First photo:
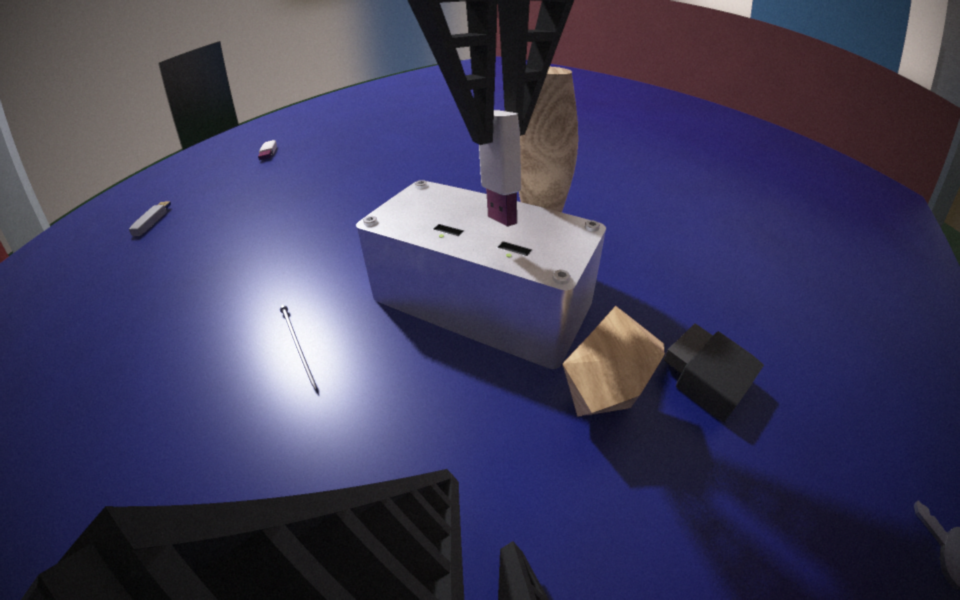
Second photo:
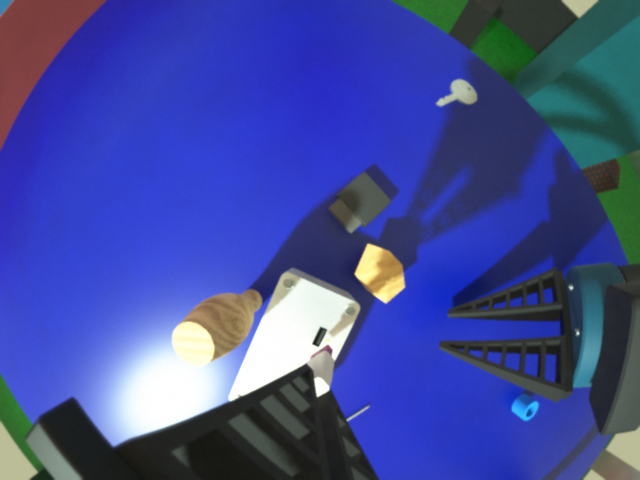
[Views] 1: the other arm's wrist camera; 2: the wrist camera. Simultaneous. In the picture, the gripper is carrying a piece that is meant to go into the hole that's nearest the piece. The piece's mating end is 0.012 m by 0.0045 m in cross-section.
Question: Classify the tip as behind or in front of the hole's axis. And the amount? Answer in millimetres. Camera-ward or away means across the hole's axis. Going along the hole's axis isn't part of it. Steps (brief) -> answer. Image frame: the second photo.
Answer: The second photo: tip at (321, 352), hole at (319, 337)
The first photo: tip at (502, 220), hole at (514, 248)
Let g be the gap along the axis, d the offset away from the second photo's camera, and s the offset to the right in the second photo
s ≈ 0.7 mm
In the second photo it looks 8.5 mm out along the axis: 0.32 g + 0.95 d - 0.01 s = 8.5
In the first photo it looks 9.7 mm out along the axis: 0.82 g - 0.05 d - 0.56 s = 9.7
Solving: g = 12.6 mm, d = 4.7 mm
=> 4.7 mm behind
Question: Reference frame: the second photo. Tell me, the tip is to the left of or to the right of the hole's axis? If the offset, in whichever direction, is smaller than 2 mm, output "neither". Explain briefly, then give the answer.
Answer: Tip at (321, 352), hole at (319, 337)
Gap along the axis ≈ 12.5 mm
Pushed straight in, it lands at (321, 344)
Its miss has a component of 1.2 px to the right
Scale that way ≈ 1.74 px/mm
Offset = 1.2 / 1.74 = 0.7 mm
=> neither
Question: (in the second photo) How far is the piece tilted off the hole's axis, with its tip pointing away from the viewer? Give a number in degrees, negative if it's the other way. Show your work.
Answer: If it were straight, the piece would be seen about 22° from end-on
It's seen about 25° from end-on
Its rear end leans 25 - 22 = 3° away from the viewer, so its tip points toward the viewer
=> -3
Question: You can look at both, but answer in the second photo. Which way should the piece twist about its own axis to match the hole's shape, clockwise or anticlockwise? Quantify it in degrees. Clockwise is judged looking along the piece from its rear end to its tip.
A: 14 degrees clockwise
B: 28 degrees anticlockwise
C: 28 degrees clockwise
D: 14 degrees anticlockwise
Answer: B
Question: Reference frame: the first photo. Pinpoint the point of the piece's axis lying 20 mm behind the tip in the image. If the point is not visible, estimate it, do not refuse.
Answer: (500, 165)
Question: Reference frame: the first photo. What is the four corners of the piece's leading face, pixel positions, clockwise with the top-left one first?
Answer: (487, 217), (497, 213), (517, 224), (507, 227)
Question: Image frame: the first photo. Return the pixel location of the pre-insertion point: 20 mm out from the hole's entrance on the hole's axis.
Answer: (516, 200)
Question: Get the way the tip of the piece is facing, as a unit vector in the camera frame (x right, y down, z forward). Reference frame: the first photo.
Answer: [0.06, 0.83, 0.56]
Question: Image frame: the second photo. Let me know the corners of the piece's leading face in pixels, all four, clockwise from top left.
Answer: (310, 355), (328, 343), (333, 349), (315, 361)
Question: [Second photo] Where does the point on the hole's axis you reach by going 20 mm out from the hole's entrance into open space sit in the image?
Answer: (320, 349)
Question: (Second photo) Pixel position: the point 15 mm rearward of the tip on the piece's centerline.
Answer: (318, 365)
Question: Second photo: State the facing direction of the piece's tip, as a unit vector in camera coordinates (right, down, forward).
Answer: [0.13, -0.02, 0.99]
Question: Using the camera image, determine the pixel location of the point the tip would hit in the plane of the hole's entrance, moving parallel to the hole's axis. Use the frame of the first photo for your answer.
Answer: (501, 249)
